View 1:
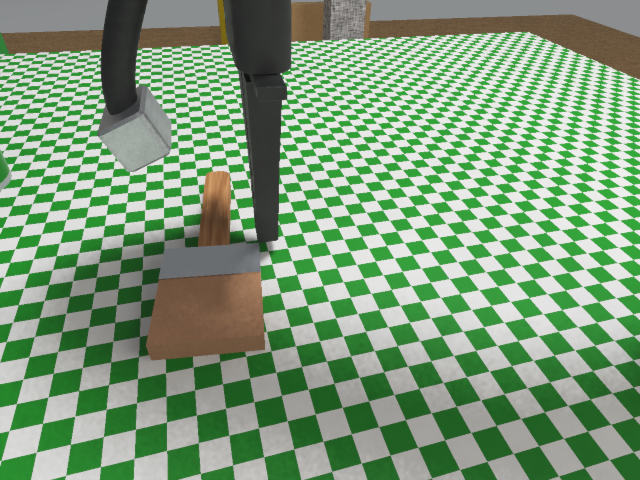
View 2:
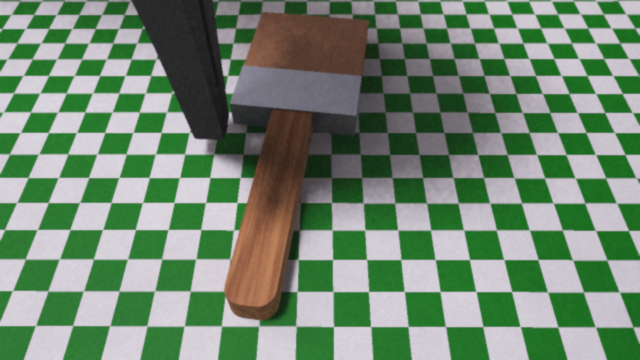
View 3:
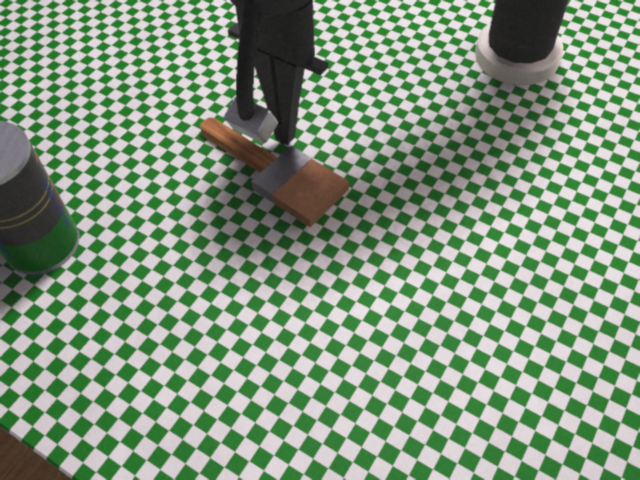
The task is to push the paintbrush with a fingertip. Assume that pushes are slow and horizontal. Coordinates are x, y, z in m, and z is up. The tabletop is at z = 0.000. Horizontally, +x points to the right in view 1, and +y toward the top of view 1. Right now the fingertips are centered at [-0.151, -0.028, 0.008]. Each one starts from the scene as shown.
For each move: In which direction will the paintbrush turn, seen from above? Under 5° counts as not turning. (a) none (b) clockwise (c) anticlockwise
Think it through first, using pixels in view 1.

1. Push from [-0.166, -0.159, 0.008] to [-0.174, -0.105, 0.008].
Center of mass: [213, 262]
Path: [200, 431] to [207, 329]
The line of the push goes through the center of mass.
That leaves almost no lever to turn it.
Answer: a

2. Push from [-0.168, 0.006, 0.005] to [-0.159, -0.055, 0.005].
Center of mass: [213, 262]
Path: [247, 209] to [248, 268]
Looking along the push, its line passes 0.021 m left of the center of mass.
Pushing on the left turns it clockwise.
Answer: b

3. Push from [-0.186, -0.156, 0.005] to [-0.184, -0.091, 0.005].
Center of mass: [213, 262]
Path: [155, 427] to [195, 312]
Looking along the push, its line passes 0.001 m left of the center of mass.
That leaves almost no lever to turn it.
Answer: a
